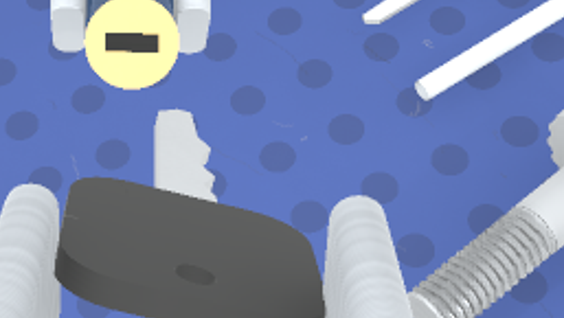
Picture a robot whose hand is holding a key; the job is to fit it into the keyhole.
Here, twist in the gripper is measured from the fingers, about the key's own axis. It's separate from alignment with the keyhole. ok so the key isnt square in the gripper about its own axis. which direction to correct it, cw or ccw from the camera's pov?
ccw
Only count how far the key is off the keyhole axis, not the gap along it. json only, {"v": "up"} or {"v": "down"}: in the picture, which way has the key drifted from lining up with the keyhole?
{"v": "down"}
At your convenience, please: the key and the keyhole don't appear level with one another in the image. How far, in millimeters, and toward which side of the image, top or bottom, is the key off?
Toward the bottom, 8.8 mm
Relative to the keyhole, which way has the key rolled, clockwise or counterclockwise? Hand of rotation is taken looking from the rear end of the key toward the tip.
clockwise
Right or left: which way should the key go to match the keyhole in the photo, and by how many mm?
Left, 6.5 mm
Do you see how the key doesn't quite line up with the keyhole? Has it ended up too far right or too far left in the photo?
It's ended up too far right.
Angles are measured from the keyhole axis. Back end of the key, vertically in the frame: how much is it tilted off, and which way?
4°, down
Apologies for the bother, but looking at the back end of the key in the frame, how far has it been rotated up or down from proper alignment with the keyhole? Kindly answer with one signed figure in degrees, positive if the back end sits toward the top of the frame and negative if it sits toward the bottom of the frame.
-4°
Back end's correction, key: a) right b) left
a
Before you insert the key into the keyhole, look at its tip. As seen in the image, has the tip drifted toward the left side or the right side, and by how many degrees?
The right side, 2 degrees
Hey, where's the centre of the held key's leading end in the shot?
(181, 117)
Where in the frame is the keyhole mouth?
(132, 42)
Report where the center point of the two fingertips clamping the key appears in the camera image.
(191, 264)
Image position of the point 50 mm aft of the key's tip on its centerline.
(190, 271)
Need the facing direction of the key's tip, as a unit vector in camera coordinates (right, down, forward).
[0.03, -0.39, 0.92]
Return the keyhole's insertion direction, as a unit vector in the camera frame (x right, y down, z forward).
[0.00, -0.33, 0.94]
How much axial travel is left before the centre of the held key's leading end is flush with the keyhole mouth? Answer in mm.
Unclear from nearly end-on: probably 0 to 16 mm. A side view would settle it.
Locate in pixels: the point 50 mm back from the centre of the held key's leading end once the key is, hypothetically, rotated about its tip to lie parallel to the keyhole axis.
(206, 240)
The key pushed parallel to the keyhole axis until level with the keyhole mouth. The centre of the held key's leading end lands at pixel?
(179, 106)
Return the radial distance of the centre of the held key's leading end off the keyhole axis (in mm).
11.0 mm
